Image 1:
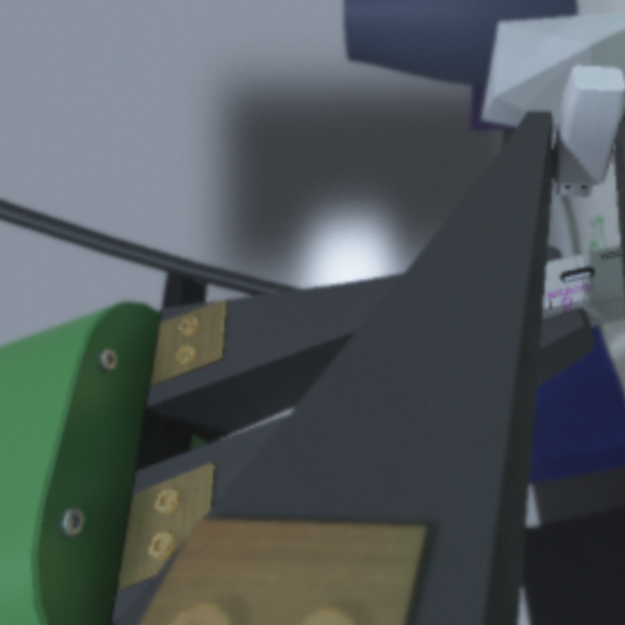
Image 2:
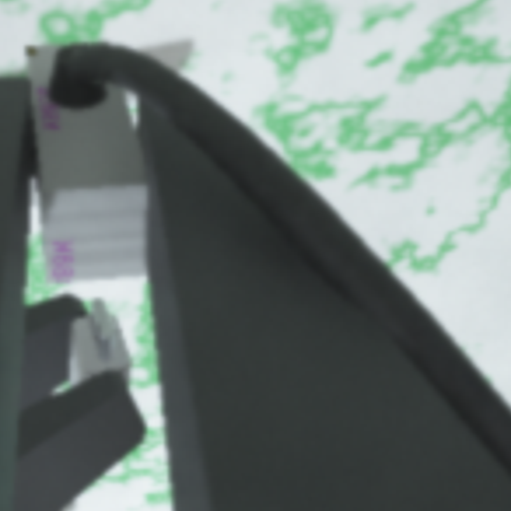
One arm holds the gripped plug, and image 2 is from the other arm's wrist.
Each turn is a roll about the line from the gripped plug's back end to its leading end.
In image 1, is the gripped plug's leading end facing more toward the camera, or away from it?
away

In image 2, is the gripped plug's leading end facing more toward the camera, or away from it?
toward
